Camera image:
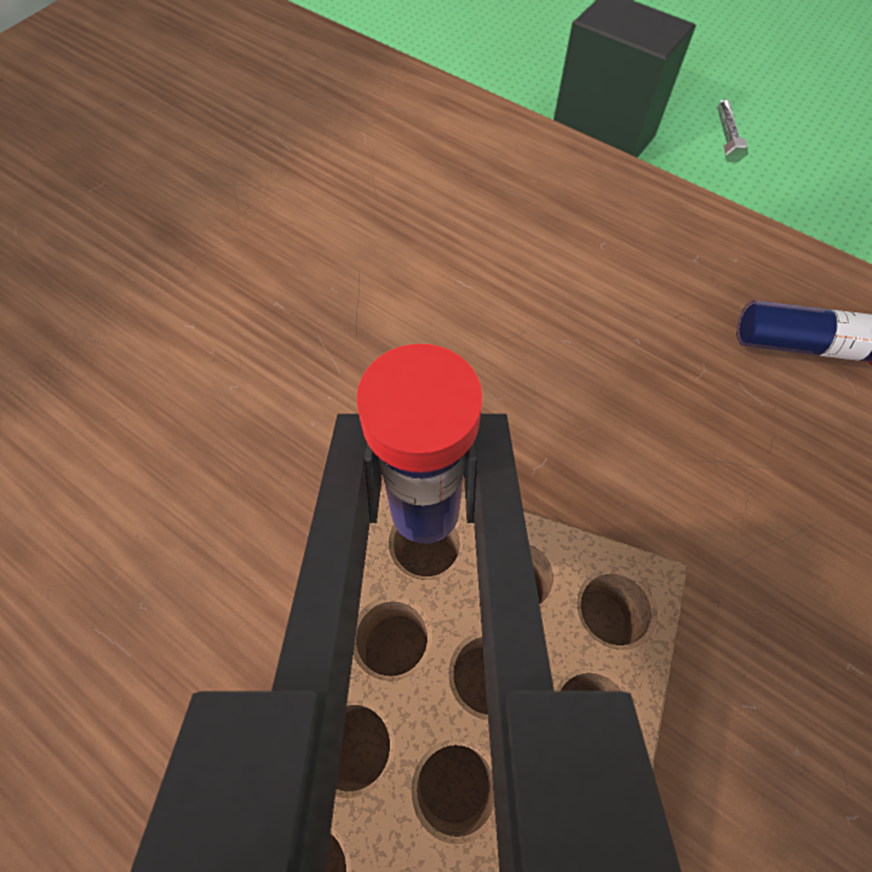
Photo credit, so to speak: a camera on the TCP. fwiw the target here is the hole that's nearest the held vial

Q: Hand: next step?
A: It's lined up and straight, so push it straight in.
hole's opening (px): [426, 541]
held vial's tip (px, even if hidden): [425, 510]
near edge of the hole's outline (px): [428, 575]
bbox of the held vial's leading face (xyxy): [394, 482, 455, 540]
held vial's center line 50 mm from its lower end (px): [422, 449]
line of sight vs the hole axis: 16.2°
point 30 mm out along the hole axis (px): [425, 517]
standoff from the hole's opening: 34 mm
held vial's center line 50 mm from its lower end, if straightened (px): [422, 448]
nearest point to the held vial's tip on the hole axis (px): [425, 513]
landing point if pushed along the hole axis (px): [426, 539]
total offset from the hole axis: 1 mm
